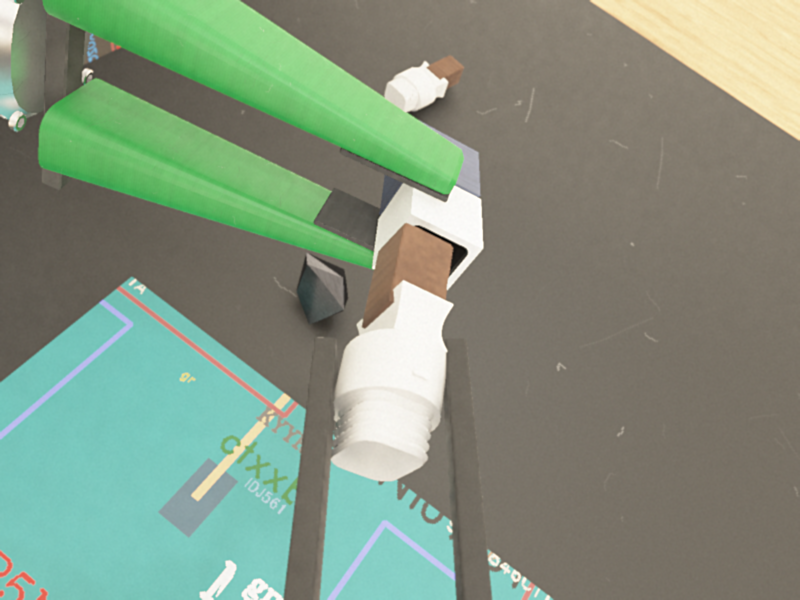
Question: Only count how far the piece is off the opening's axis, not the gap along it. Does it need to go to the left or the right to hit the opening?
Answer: right
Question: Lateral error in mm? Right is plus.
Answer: -2.8 mm
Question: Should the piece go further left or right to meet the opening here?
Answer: right
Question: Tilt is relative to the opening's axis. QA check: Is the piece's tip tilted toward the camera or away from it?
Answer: The tip is tilted 10° toward the camera.
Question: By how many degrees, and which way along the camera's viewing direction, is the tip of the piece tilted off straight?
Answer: 10° toward the camera
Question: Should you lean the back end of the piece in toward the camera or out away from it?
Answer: toward
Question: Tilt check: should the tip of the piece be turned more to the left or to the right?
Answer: left
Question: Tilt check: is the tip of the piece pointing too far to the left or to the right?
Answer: right
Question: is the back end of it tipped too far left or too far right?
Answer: left
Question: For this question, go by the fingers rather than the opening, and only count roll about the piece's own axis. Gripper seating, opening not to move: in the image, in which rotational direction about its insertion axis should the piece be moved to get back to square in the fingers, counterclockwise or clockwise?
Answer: Counterclockwise
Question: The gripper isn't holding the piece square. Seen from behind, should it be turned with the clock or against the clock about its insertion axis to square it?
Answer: It should be turned against the clock.
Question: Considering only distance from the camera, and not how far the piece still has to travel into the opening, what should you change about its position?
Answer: Move it farther from the camera
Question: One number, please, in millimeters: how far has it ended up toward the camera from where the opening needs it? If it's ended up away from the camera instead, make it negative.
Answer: +7.5 mm
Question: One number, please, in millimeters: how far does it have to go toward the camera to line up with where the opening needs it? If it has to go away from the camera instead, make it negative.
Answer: -7.5 mm
